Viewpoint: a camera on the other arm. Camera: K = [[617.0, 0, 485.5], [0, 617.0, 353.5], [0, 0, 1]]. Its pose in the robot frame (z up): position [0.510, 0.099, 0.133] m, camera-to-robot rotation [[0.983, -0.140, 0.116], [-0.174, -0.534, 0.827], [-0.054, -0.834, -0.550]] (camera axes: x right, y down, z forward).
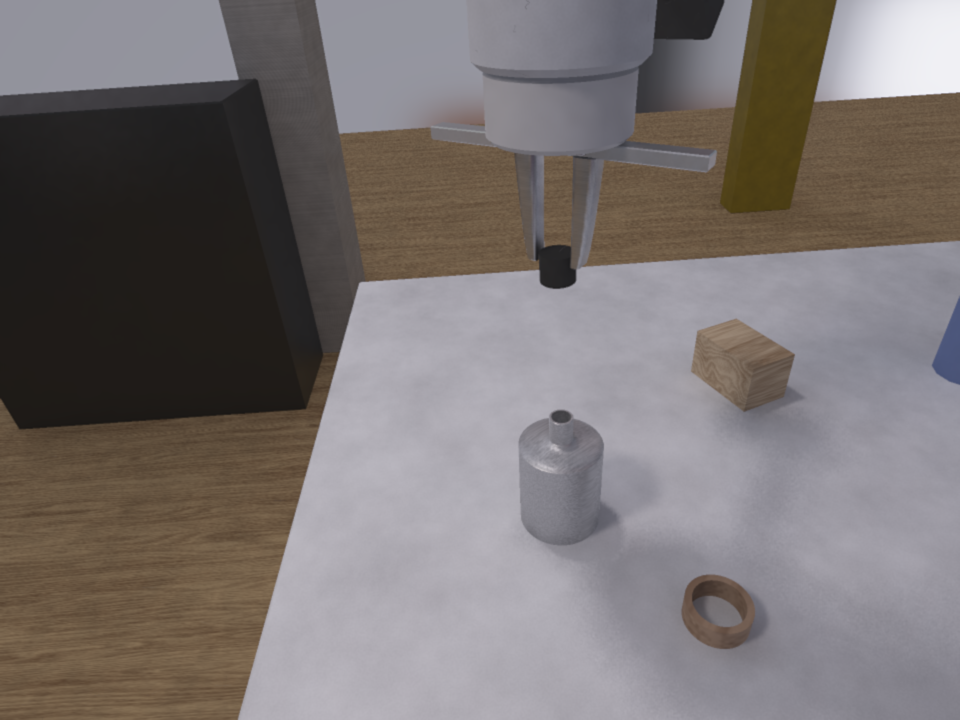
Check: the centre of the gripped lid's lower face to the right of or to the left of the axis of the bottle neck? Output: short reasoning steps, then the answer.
Leading end at (558, 280), bottle neck at (561, 416)
Gap along the axis ≈ 84.2 mm
Pushed straight on, it lands at (556, 418)
Its miss has a component of 4.8 px left
Scale that way ≈ 1.83 px/mm
Offset = 4.8 / 1.83 = 2.6 mm
=> left
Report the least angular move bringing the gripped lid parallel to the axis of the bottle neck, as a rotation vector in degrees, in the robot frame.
[1, 2, 0]
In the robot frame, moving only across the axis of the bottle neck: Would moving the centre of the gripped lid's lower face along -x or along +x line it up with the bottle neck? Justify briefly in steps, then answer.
Move right ≈ 2.6 mm, along [0.96, -0.28, 0.00]
Move to the far side ≈ 2.0 mm, along [0.28, 0.96, 0.00]
x: 2.6 × 0.96 + 2.0 × 0.28 = 3.1 mm
=> +x
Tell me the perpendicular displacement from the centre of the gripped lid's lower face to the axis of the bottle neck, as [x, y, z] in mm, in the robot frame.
[3.1, 1.2, 0.0]
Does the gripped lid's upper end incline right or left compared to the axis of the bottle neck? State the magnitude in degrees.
left, 2°
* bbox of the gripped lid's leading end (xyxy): [539, 273, 576, 289]
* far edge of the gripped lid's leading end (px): (558, 273)
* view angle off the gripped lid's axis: 64°
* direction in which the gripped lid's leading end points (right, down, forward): [0.09, 0.84, 0.54]
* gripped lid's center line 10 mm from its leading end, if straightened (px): (558, 261)
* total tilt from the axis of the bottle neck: 2°
